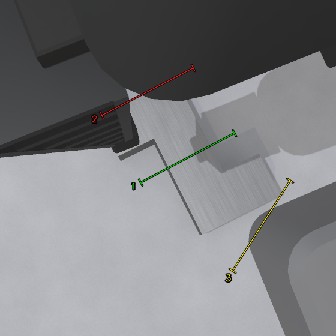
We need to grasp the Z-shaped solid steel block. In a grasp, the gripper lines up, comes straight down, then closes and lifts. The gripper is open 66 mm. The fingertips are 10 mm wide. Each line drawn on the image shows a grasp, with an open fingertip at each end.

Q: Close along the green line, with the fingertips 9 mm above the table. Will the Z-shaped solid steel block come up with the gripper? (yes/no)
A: yes
